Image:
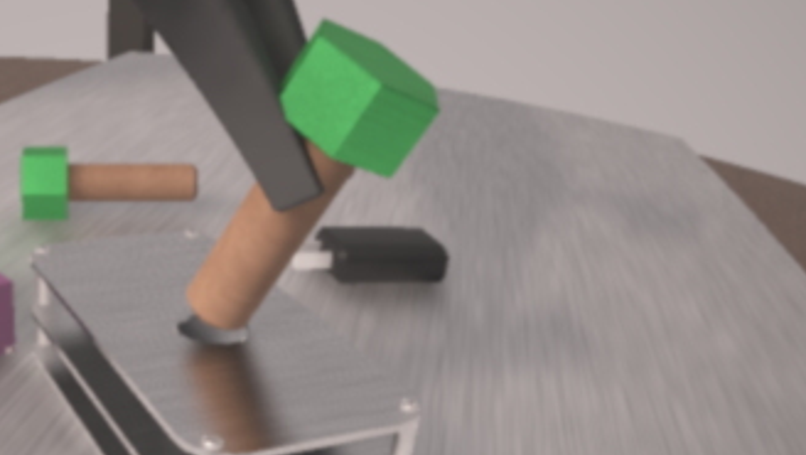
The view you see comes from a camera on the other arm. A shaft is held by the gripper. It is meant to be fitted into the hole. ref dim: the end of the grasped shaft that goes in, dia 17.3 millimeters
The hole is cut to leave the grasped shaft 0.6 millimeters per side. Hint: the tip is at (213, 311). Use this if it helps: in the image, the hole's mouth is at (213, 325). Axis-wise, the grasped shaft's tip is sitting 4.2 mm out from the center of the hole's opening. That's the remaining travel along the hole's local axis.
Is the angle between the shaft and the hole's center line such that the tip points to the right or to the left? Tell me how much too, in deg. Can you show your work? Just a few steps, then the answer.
Tip at (213, 311)
50 mm back along its center line: (317, 155)
If it were straight, that would be at (225, 116)
The difference has a component of 92.9 px to the right
At about 4.4 px/mm, that's 92.9 / 4.4 = 21.1 mm
Its rear end leans asin(21.1 / 50) = 25° that way, so its tip points to the left
Answer: left, 25 degrees

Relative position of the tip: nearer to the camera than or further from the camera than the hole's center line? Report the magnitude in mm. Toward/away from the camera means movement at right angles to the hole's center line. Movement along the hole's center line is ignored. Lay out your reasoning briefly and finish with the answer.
Tip at (213, 311), hole at (213, 325)
Gap along the axis ≈ 4.2 mm
Pushed straight in, it lands at (212, 326)
Its miss has a component of 1.7 px nearer to the camera
Scale that way ≈ 1.62 px/mm
Offset = 1.7 / 1.62 = 1.0 mm
Answer: nearer, 1.0 mm

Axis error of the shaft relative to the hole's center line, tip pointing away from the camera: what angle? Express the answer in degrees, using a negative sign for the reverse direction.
11

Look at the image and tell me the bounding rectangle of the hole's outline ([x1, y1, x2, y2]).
[177, 310, 249, 340]

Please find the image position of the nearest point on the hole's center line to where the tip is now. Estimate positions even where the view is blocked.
(214, 310)

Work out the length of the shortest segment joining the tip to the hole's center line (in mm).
1.1 mm
